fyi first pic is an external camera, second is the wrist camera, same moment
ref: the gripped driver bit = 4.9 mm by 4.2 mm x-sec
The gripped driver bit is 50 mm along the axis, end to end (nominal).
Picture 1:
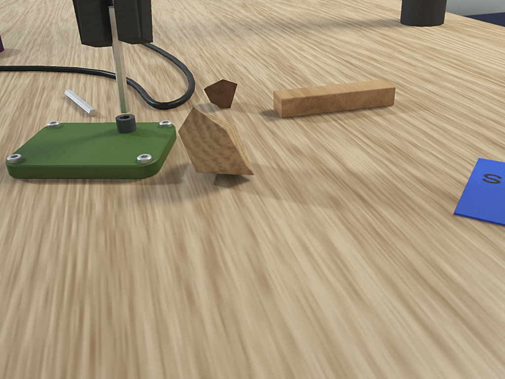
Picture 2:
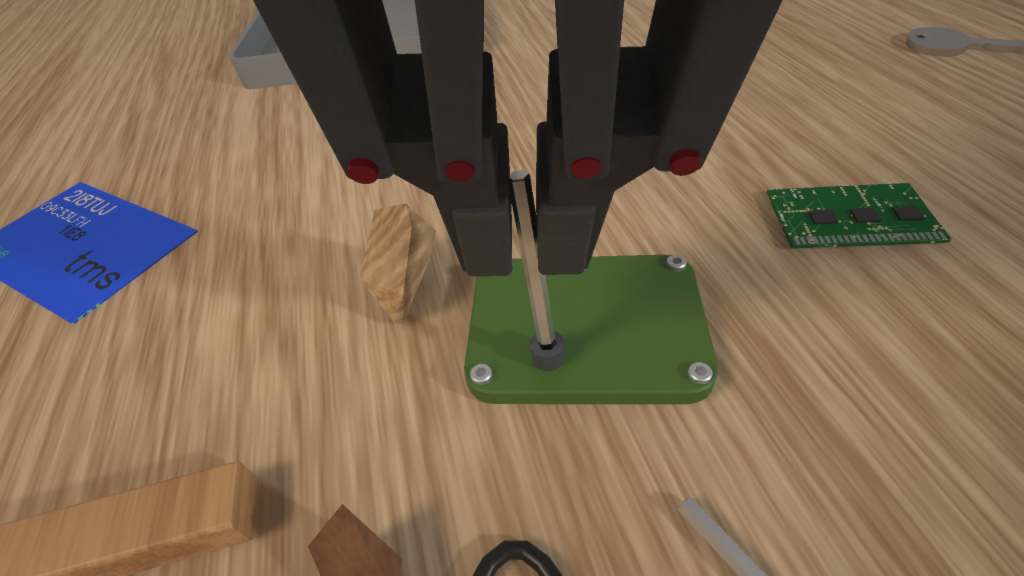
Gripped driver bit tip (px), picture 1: (124, 111)
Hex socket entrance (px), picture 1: (125, 117)
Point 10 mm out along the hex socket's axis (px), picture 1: (121, 97)
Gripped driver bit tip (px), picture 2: (546, 339)
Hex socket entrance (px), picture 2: (547, 342)
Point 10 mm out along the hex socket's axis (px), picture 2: (545, 319)
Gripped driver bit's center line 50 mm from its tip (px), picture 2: (518, 176)
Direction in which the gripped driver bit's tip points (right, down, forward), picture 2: [0.16, 0.73, 0.66]
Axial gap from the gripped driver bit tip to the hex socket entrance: 3 mm
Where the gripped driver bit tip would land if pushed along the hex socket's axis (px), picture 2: (546, 345)
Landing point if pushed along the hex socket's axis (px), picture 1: (125, 116)

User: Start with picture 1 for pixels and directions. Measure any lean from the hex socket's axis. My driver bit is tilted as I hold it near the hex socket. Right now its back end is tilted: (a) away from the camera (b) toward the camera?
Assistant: b

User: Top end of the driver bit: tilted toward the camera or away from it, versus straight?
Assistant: Toward

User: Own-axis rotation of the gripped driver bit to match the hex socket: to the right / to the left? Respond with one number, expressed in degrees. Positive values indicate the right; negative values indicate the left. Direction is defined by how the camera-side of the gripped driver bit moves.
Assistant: -3

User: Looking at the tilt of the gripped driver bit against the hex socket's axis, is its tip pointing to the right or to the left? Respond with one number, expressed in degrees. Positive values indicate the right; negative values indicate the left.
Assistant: -2

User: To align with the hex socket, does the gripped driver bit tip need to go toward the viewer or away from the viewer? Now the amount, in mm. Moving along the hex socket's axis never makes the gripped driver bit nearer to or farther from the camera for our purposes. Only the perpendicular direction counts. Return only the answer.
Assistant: Toward, 1 mm
